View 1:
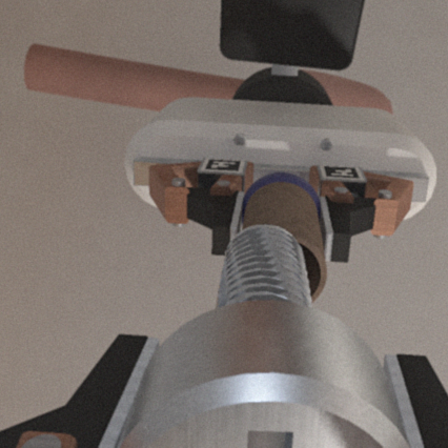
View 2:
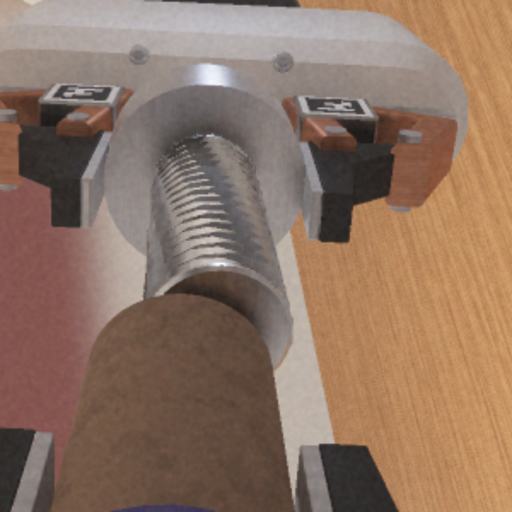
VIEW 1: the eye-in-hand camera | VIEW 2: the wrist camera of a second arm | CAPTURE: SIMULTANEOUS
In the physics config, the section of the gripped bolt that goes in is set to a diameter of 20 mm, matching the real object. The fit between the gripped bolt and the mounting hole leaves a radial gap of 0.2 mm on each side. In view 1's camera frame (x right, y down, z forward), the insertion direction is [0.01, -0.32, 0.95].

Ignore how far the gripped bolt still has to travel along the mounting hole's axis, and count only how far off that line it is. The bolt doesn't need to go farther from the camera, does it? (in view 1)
Yes, it does.
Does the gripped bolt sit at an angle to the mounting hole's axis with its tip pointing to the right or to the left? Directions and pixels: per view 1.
left
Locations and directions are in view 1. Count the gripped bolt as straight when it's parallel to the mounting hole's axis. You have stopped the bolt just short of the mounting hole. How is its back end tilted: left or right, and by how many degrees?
Right, 2°
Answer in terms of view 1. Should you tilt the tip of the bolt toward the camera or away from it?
toward
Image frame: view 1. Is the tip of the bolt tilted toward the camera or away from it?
away
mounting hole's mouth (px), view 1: (281, 274)
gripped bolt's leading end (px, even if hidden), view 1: (263, 259)
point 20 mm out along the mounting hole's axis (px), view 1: (281, 321)
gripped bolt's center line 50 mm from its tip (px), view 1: (264, 399)
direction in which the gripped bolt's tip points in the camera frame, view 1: [-0.03, -0.28, 0.96]
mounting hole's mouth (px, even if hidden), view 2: (179, 376)
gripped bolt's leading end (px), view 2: (218, 334)
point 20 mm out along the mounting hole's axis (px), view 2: (183, 304)
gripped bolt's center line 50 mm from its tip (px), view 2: (205, 188)
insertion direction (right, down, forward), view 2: [-0.02, 0.32, -0.95]
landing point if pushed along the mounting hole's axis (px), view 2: (218, 341)
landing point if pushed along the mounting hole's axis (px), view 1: (264, 255)
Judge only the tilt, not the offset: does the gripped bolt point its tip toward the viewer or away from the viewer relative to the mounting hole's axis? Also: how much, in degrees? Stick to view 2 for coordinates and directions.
away, 3°
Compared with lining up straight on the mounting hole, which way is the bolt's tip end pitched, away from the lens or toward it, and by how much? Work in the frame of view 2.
Away from the lens, 3°
